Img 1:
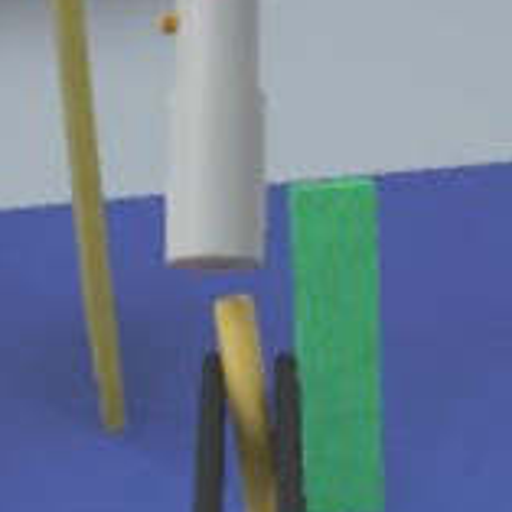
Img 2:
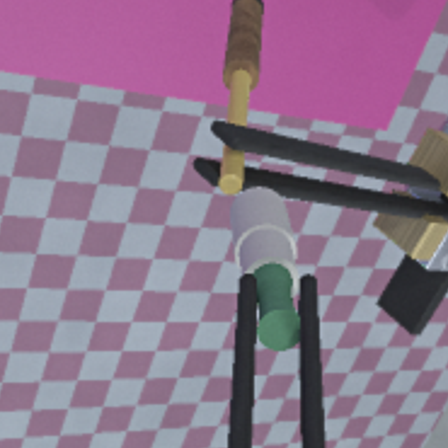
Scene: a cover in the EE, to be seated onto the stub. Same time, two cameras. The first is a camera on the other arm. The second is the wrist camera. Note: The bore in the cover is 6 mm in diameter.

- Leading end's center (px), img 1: [215, 265]
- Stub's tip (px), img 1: [232, 298]
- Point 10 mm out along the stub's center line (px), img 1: [222, 229]
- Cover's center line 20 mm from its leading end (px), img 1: [216, 121]
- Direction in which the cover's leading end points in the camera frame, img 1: [-0.01, 1.00, -0.06]
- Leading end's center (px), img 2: [258, 213]
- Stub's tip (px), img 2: [230, 186]
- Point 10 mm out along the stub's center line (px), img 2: [228, 206]
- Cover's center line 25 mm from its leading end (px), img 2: [266, 256]
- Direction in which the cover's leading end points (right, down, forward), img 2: [-0.09, -0.45, 0.89]
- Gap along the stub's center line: 3.6 mm
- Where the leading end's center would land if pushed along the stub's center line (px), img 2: [258, 206]
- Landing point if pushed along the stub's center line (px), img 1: [219, 290]
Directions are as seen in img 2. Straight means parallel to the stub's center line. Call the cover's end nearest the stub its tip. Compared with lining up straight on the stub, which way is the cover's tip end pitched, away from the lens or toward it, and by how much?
Away from the lens, 7.9°
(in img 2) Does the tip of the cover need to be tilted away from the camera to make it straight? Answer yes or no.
no
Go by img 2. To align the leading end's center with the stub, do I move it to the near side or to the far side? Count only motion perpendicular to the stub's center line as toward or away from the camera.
Near side
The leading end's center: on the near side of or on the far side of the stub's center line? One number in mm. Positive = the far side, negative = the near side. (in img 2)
4.7
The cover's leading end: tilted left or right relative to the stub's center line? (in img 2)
Left
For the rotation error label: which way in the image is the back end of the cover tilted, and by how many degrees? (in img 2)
Right, 4.6°
